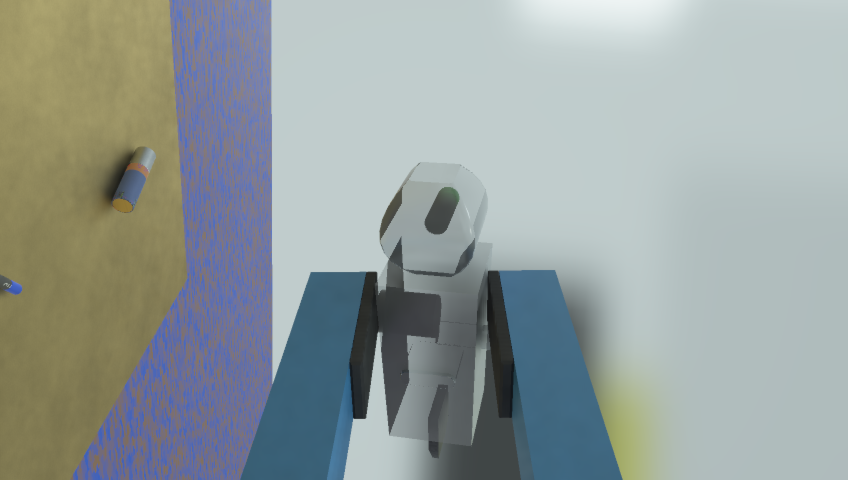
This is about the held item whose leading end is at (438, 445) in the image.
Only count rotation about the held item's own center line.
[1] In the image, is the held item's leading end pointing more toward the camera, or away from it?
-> Away

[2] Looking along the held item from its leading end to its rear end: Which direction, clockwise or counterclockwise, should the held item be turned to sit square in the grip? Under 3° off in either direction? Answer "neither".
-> Clockwise
